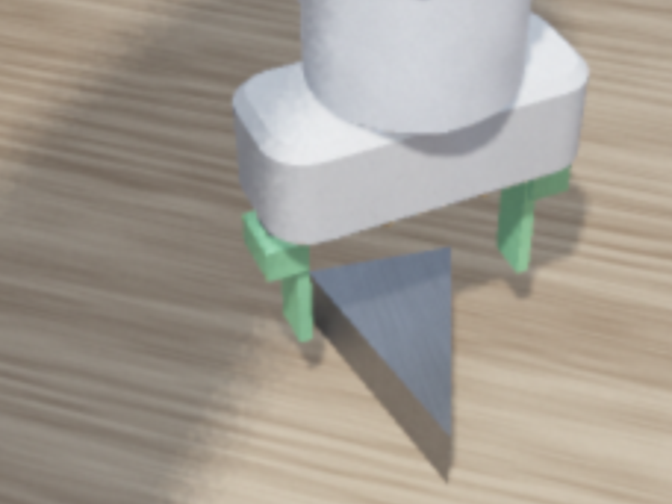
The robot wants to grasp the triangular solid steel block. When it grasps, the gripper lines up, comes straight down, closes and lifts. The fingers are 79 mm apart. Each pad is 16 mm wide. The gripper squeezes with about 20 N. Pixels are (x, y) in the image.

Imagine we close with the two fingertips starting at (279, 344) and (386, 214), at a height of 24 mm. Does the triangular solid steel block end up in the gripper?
No.
